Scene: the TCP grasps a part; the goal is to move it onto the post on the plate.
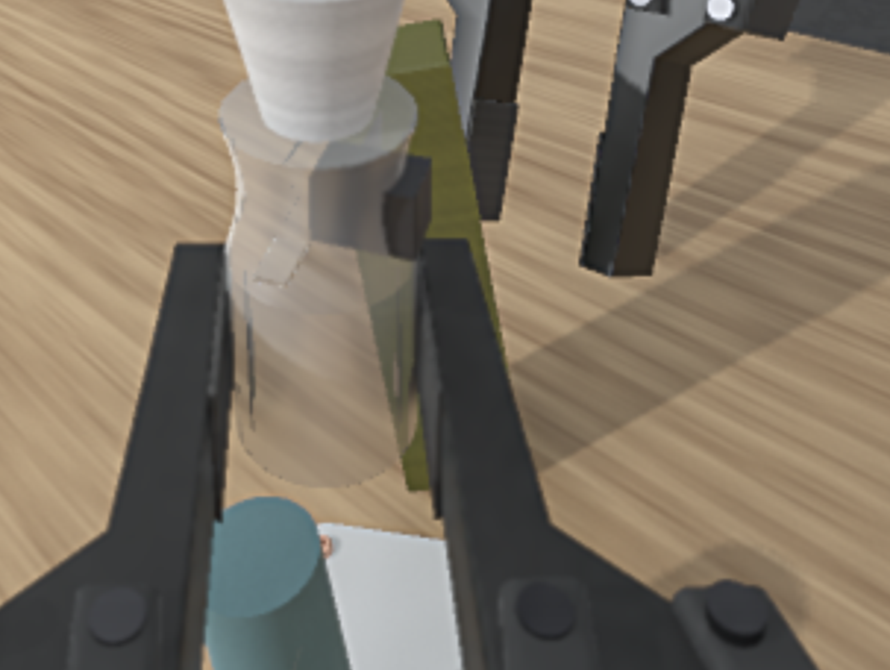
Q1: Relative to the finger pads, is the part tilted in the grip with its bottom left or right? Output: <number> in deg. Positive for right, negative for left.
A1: 0
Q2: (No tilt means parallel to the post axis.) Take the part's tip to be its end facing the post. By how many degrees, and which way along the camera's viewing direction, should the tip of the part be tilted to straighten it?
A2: 4° toward the camera
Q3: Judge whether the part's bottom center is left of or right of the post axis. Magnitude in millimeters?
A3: right, 12.6 mm
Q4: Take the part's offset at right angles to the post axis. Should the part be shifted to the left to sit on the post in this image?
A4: Yes
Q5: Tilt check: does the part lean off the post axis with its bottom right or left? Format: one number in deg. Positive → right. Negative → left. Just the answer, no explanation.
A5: -9
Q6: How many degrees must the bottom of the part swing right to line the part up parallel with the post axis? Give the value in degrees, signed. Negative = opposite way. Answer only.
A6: +9
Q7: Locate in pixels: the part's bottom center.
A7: [325, 412]
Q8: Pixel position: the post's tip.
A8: [253, 553]
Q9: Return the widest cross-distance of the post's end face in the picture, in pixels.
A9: 141 px
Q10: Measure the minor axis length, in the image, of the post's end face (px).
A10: 111 px
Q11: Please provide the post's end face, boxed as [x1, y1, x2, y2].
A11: [187, 496, 319, 617]
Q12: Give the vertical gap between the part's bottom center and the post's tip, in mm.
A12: 18.4 mm
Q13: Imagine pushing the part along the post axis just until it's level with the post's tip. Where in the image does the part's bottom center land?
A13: [353, 535]
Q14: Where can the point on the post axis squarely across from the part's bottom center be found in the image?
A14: [222, 431]
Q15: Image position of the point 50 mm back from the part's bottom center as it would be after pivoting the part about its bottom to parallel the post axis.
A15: [240, 41]
